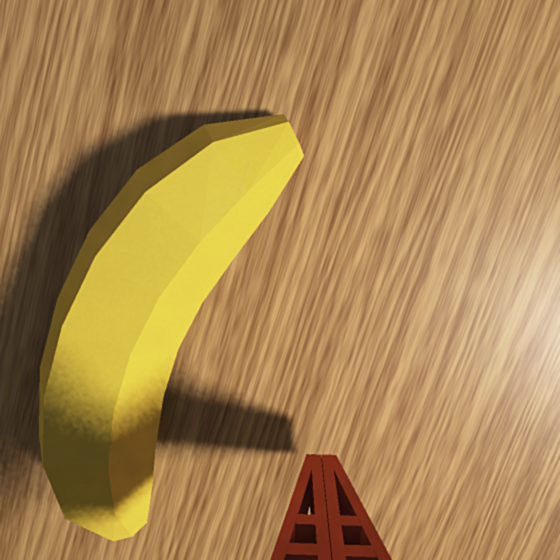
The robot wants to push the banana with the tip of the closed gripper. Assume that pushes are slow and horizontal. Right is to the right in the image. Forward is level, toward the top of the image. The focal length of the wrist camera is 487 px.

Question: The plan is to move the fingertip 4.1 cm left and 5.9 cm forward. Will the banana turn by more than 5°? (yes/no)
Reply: yes
